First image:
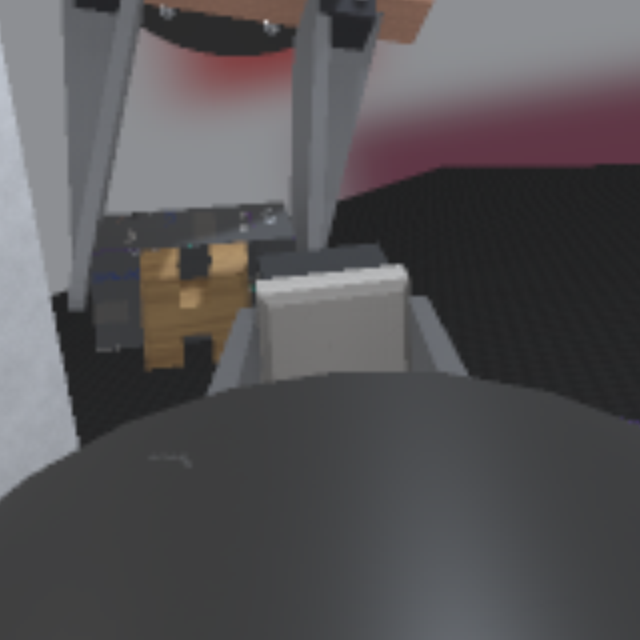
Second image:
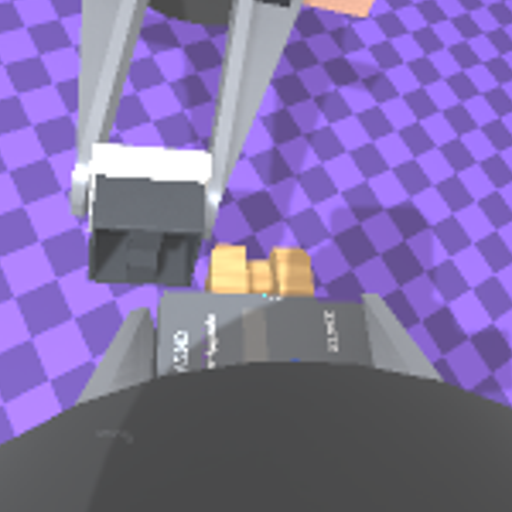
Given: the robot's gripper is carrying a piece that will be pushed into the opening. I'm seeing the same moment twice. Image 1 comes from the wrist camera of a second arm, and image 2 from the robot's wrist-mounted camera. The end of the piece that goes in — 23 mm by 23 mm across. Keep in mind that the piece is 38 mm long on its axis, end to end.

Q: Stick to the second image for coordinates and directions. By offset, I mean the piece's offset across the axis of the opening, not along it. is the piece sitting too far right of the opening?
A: yes
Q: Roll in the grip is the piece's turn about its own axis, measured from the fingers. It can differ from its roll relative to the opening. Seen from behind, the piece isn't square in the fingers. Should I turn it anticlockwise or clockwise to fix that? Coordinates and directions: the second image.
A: anticlockwise
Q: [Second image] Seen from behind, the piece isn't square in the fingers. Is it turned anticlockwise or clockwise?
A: clockwise
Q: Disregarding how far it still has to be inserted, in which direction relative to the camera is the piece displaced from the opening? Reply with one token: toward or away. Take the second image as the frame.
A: away
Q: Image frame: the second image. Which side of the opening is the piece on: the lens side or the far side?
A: the far side
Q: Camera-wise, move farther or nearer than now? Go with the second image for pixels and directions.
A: Nearer
